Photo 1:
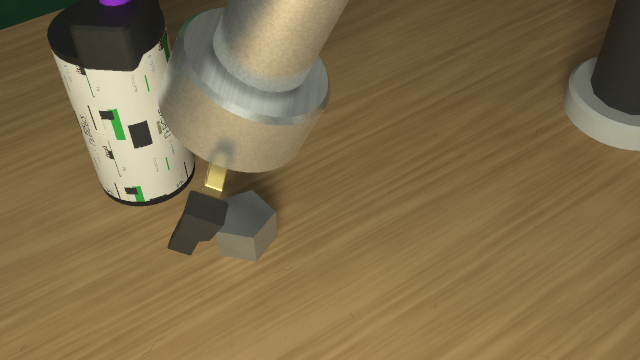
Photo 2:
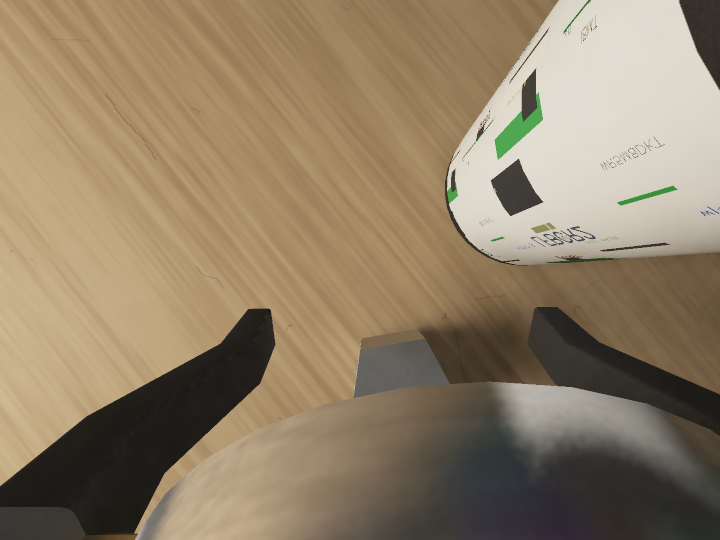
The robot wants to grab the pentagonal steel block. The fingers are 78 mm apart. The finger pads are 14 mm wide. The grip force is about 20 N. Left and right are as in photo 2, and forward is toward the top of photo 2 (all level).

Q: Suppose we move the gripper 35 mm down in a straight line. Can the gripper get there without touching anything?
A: Yes.
